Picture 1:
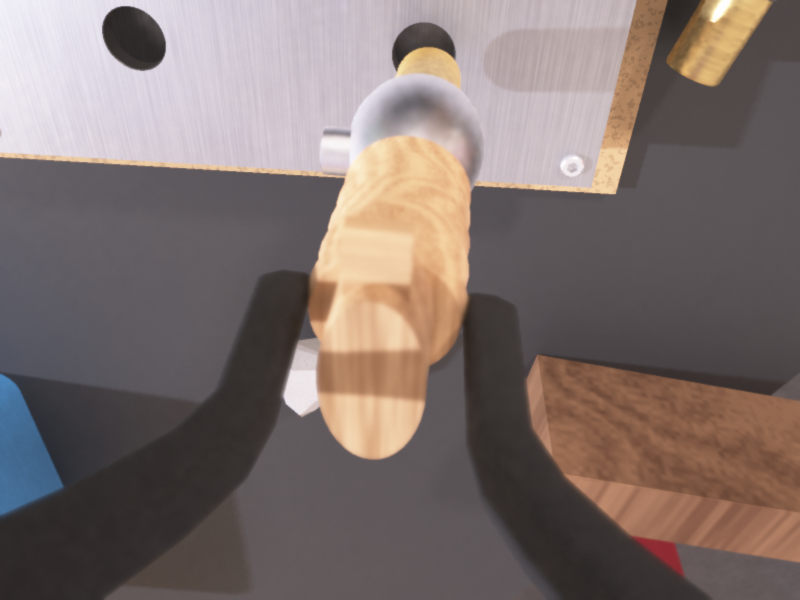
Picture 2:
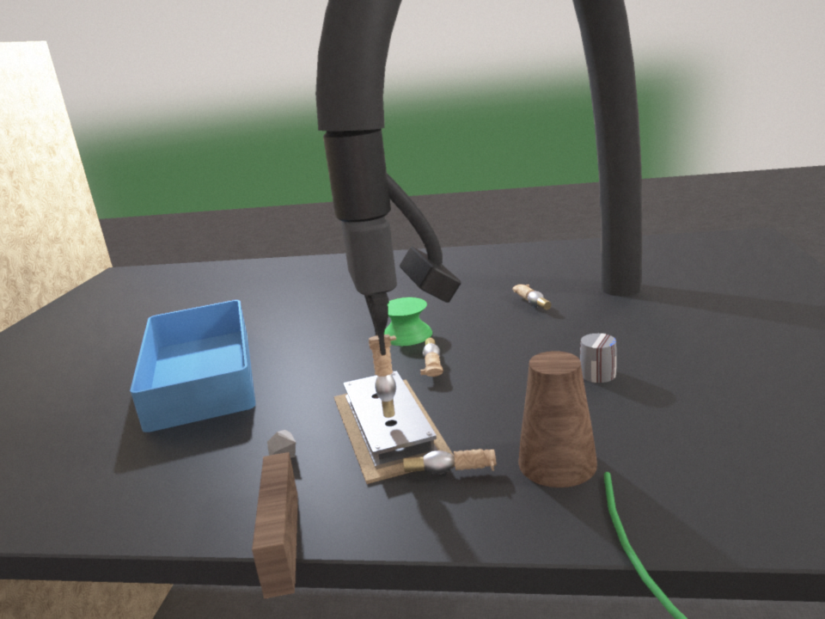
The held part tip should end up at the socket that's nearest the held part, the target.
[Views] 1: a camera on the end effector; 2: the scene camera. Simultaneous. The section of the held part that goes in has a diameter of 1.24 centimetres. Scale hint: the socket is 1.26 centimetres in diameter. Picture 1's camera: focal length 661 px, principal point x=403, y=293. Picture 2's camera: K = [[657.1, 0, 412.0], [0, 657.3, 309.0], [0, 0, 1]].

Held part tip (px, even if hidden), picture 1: x=428, y=79
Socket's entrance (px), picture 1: x=423, y=55
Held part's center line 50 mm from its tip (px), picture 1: x=404, y=209
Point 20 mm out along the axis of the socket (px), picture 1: x=420, y=93
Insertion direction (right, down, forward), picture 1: [0.06, -0.62, 0.78]
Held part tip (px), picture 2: x=389, y=415
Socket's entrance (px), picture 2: x=391, y=423
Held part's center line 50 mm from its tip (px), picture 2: x=383, y=368
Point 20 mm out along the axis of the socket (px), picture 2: x=388, y=405
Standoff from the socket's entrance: 10 mm
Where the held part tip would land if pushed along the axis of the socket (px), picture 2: x=390, y=424
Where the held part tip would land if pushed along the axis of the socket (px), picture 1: x=430, y=60

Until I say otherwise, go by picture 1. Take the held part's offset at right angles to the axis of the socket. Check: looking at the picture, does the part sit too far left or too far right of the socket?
Too far right

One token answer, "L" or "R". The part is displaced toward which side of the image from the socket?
R

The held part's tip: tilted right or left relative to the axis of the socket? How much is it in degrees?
Right, 2°

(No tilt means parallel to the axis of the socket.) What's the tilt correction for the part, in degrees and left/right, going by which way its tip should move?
2° left

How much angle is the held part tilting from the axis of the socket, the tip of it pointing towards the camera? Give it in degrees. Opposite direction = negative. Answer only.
-1

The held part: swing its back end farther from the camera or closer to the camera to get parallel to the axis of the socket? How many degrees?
Farther, 1°

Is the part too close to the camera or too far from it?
Too far

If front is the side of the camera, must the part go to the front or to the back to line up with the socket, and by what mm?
To the front, 1 mm.

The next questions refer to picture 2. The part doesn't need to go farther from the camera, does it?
Yes, it does.

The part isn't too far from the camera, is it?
No, it isn't.
